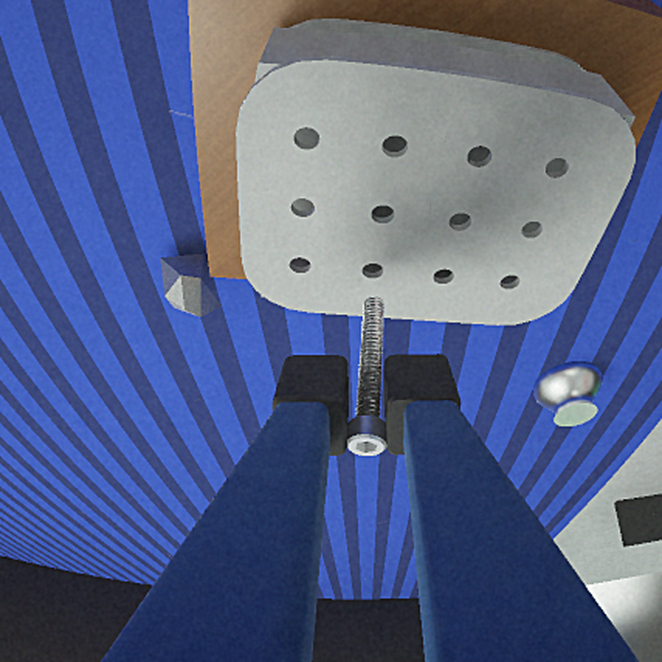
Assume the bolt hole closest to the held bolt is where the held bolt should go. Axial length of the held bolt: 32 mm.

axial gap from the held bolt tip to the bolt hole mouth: 8.9 mm
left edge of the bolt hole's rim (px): x=362, y=271
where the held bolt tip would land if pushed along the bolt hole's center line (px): x=373, y=270
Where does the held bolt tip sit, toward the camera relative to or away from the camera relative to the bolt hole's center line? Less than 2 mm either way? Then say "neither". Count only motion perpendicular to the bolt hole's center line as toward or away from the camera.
neither
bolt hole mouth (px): x=372, y=271
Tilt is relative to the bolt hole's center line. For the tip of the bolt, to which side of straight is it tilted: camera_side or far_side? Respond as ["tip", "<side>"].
["tip", "far_side"]
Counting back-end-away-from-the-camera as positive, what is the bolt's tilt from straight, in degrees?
-4.3 degrees
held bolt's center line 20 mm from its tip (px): x=369, y=386
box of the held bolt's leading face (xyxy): [363, 295, 384, 310]
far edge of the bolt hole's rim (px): x=372, y=278
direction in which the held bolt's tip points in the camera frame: [0.06, -0.67, 0.74]
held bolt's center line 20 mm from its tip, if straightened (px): x=376, y=391
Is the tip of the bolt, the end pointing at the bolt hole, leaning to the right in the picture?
Yes
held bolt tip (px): x=374, y=303
